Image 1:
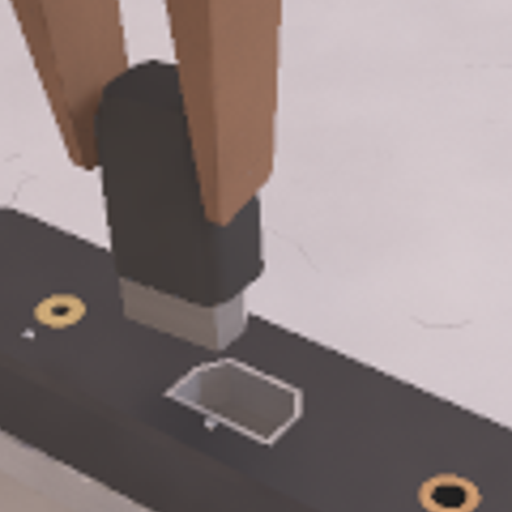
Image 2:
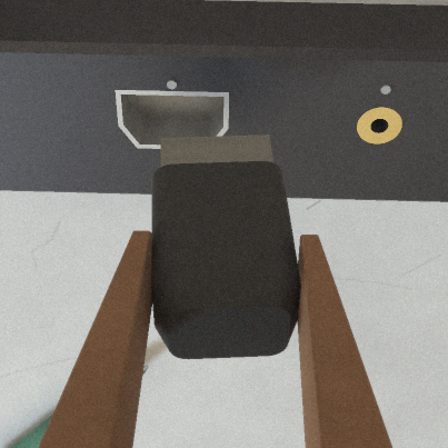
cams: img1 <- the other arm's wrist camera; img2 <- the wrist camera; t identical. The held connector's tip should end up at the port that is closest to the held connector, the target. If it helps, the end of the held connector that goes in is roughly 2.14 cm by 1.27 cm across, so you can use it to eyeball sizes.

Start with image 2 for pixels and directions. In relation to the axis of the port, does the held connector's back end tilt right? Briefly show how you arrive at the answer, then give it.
Leading end at (215, 160)
30 mm back along its center line: (223, 269)
If it were straight, that would be at (209, 266)
The difference has a component of 14.7 px right
At about 5.65 px/mm, that's 14.7 / 5.65 = 2.6 mm
Its back end leans asin(2.6 / 30) = 5° that way, so its leading end points left
So: Yes
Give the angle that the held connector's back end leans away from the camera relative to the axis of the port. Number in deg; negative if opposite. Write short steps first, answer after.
Leading end at (215, 160)
30 mm back along its center line: (223, 269)
If it were straight, that would be at (209, 266)
The difference has a component of 2.1 px farther from the camera
At about 3.98 px/mm, that's 2.1 / 3.98 = 0.5 mm
Its back end leans asin(0.5 / 30) = 1° that way, so its leading end points closer to the camera
So: +1
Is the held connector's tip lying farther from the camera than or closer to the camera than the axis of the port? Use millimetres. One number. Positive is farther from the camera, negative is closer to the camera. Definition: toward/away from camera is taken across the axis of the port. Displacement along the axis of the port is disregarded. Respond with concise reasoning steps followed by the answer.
Image 2: leading end at (215, 160), port at (173, 120)
Image 1: leading end at (193, 317), port at (240, 396)
Let g be the gap along the axis, d the offset away from image 2's camera, and s the offset to the right in image 2
s ≈ 9.4 mm
In image 2 it looks 6.8 mm out along the axis: 0.59 g + 0.81 d - 0.03 s = 6.8
In image 1 it looks -8.2 mm across the axis (right is positive): 0.67 d - 0.74 s = -8.2
Solving: g = 14.6 mm, d = -1.9 mm
So: -1.9
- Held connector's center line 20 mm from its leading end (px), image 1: (182, 220)
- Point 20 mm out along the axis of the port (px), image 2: (166, 180)
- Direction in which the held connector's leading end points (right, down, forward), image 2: [-0.05, -0.71, 0.70]
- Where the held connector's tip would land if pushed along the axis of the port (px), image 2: (217, 117)
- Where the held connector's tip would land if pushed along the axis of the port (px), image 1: (196, 380)
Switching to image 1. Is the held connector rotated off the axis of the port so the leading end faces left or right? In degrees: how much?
3 deg right
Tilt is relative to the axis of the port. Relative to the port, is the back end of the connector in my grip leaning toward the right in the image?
No
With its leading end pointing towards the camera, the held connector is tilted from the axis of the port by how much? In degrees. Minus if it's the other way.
+4
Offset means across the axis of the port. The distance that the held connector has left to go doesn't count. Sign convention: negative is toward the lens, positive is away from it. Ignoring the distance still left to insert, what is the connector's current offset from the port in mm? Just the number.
5.1
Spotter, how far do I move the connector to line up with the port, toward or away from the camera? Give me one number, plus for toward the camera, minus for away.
+5.1 mm
